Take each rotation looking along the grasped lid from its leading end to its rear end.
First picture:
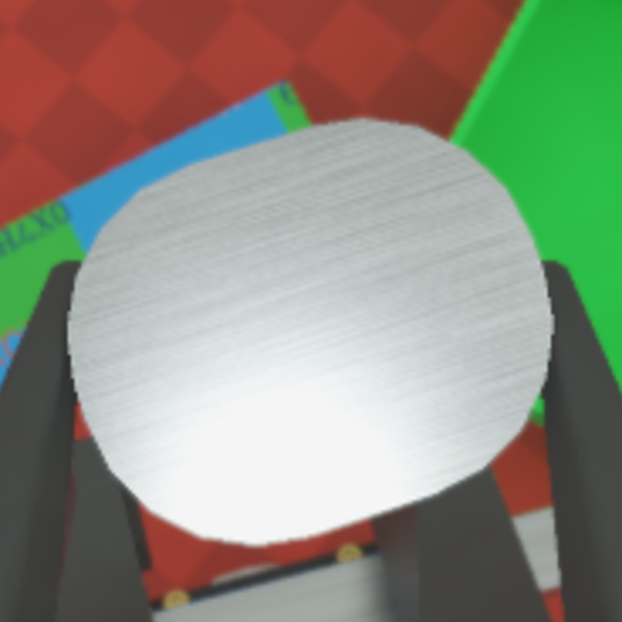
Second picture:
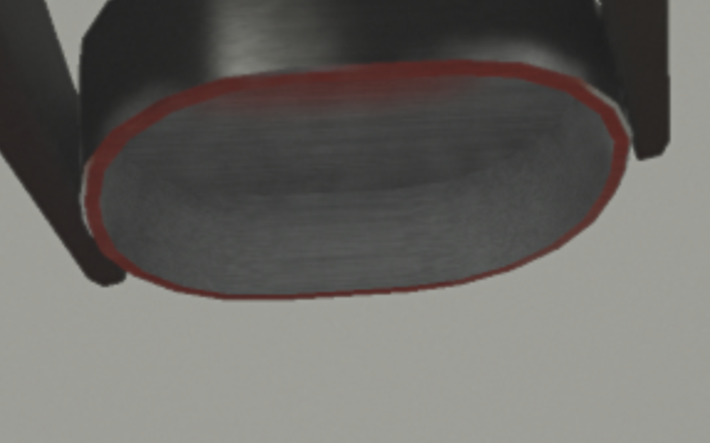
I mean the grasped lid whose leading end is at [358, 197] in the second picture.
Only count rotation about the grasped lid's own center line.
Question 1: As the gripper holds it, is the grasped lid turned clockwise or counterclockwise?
Clockwise
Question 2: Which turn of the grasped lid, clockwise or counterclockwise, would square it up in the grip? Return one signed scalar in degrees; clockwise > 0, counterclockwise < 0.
-18
